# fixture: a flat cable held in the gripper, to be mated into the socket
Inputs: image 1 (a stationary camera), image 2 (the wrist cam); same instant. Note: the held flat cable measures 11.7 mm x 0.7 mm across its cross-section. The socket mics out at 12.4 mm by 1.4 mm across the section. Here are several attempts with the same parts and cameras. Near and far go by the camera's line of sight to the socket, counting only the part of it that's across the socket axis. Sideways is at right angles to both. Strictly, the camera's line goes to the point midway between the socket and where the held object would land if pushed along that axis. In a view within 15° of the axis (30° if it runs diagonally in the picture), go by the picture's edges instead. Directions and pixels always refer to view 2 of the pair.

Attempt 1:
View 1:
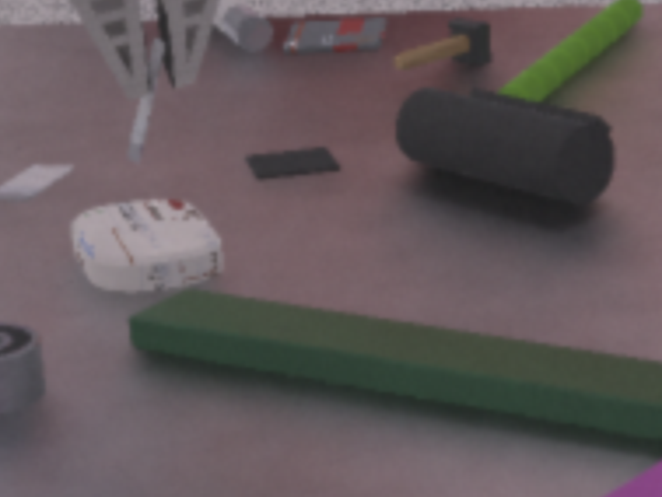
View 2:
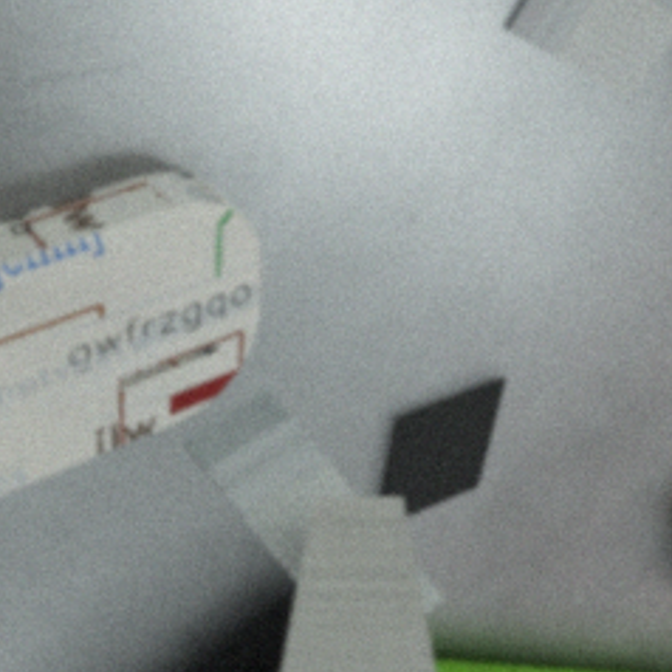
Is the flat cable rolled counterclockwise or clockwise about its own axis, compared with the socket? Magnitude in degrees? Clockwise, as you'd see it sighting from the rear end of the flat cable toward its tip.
0°
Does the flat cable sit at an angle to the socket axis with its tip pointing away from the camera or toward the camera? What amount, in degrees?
22° toward
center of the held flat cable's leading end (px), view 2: (224, 415)
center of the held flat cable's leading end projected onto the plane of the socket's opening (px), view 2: (155, 340)
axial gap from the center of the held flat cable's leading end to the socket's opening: 0.0137 m

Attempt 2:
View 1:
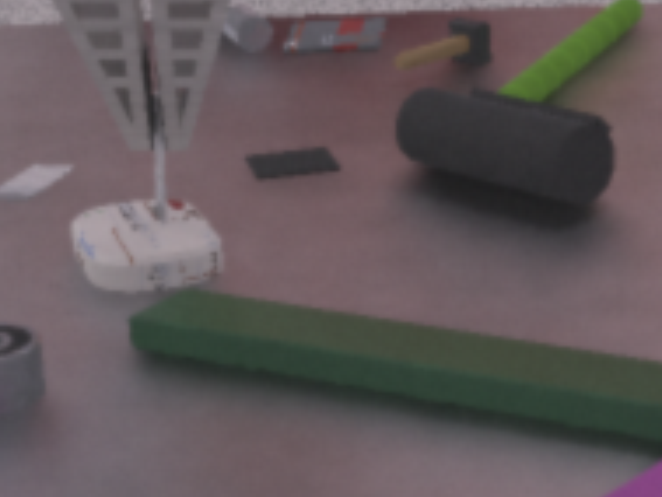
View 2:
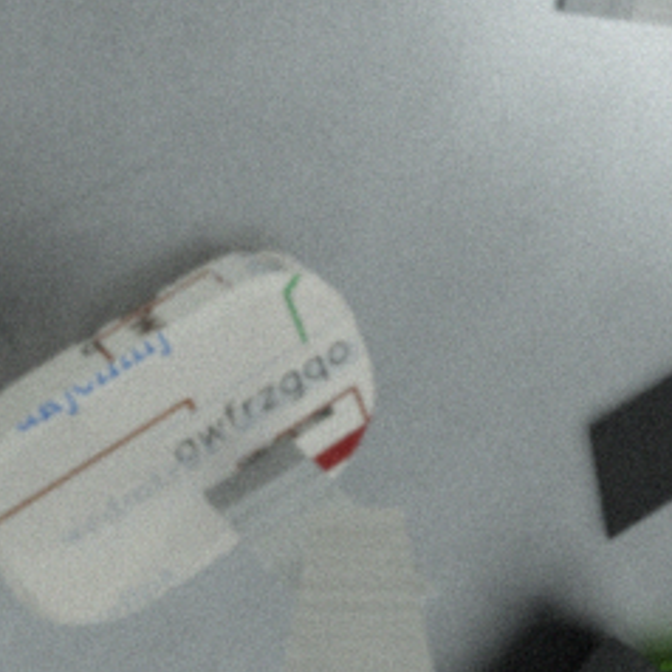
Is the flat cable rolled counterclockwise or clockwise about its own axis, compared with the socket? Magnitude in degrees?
3° clockwise
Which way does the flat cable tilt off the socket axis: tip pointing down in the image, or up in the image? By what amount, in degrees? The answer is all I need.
1° up
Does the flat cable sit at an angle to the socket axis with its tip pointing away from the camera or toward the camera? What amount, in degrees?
3° toward
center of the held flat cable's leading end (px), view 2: (248, 467)
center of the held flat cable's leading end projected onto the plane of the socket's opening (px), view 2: (247, 466)
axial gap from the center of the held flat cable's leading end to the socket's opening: 0.0002 m

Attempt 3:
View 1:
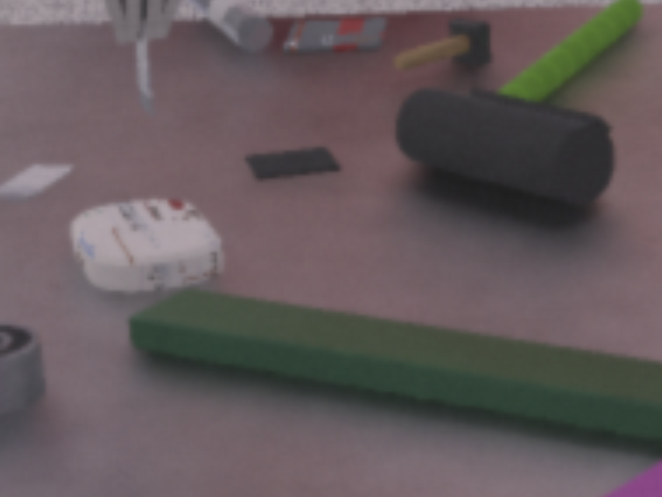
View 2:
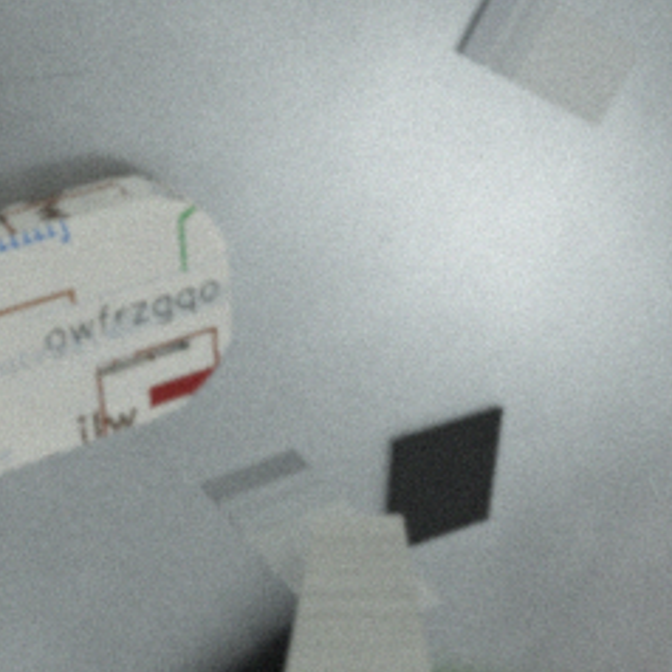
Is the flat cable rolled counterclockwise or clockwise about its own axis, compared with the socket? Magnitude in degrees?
0°
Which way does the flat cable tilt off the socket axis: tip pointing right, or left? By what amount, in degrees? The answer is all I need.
0°
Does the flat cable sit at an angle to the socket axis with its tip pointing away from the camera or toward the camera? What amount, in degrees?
0°
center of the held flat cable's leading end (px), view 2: (248, 468)
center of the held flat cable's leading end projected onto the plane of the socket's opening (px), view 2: (145, 359)
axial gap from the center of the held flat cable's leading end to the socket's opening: 0.0250 m

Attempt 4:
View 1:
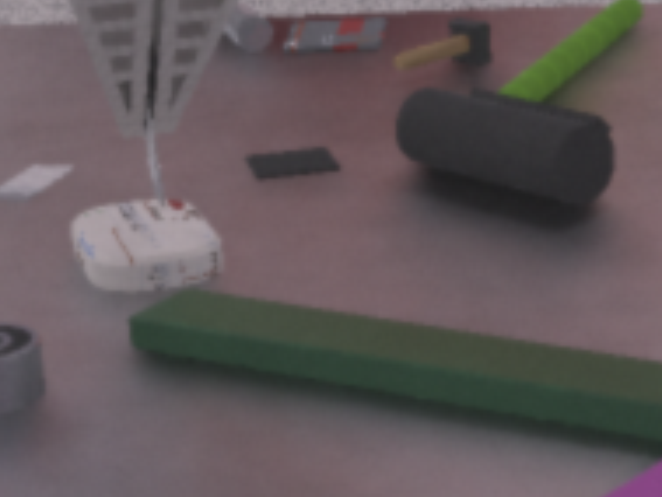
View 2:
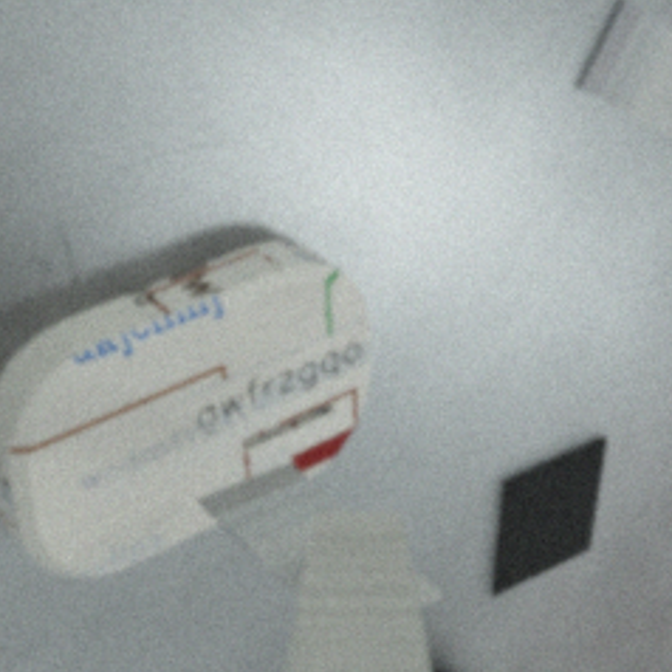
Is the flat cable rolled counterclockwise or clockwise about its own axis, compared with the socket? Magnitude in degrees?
1° clockwise
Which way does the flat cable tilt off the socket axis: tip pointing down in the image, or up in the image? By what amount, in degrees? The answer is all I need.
0°
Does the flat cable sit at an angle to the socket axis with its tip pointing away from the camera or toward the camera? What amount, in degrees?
5° away
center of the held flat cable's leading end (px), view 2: (244, 482)
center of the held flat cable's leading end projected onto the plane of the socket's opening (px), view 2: (215, 457)
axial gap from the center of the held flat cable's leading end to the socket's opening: 0.0058 m

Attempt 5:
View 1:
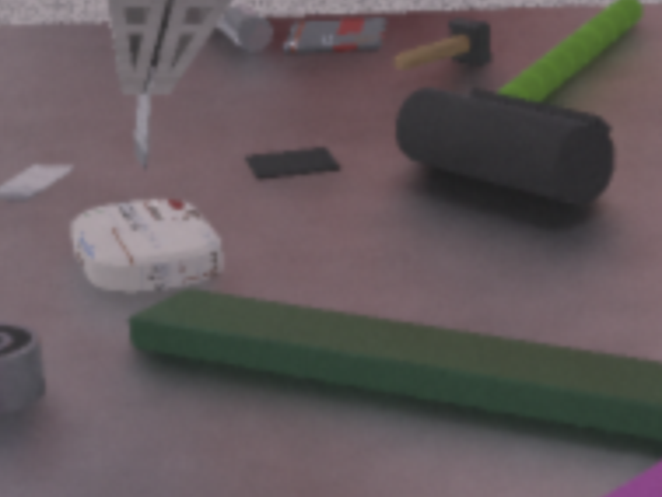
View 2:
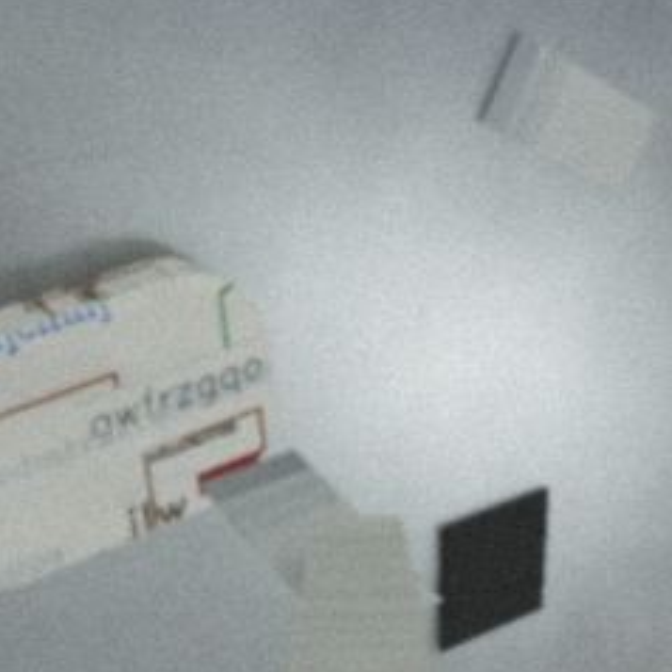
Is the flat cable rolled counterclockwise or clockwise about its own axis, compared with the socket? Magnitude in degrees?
1° counterclockwise
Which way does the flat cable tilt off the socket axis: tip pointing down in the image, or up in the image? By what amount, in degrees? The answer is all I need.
7° up
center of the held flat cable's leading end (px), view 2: (248, 468)
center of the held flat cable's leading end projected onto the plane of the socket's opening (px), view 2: (188, 424)
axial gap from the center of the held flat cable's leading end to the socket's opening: 0.0128 m

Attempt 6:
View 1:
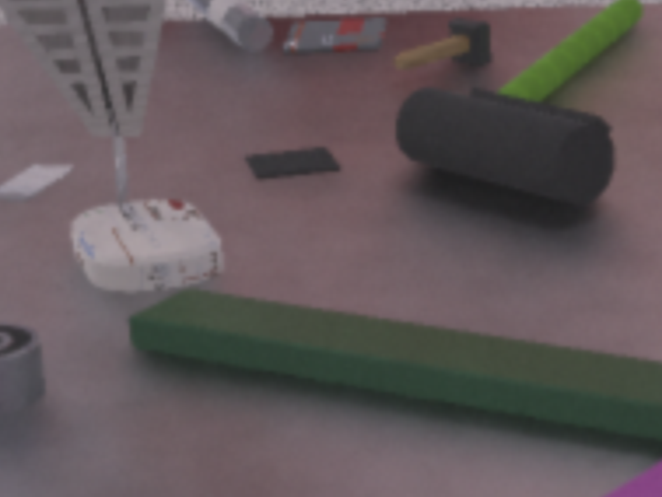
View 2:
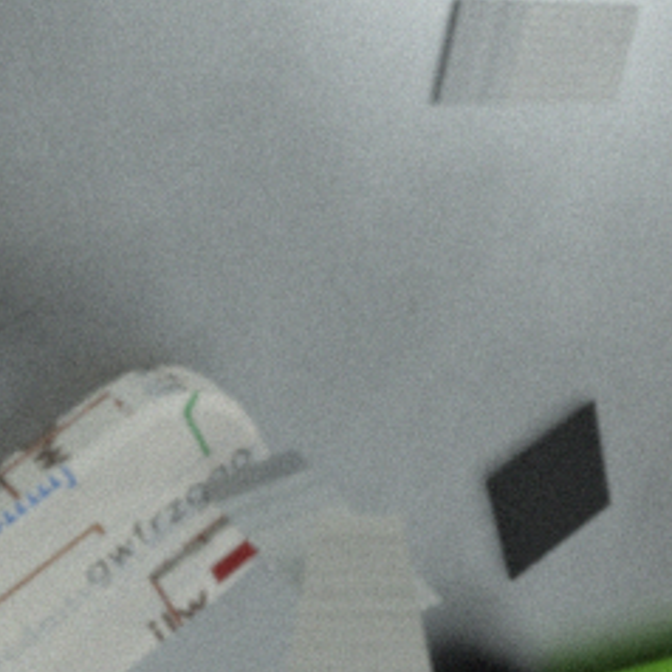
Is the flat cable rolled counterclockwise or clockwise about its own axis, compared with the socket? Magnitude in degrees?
19° clockwise
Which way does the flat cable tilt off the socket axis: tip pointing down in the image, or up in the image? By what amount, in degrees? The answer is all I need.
4° up
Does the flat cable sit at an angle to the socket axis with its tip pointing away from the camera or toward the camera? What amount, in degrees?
2° away
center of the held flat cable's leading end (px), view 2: (248, 468)
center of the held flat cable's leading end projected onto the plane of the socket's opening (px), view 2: (241, 462)
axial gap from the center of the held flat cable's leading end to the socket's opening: 0.0013 m
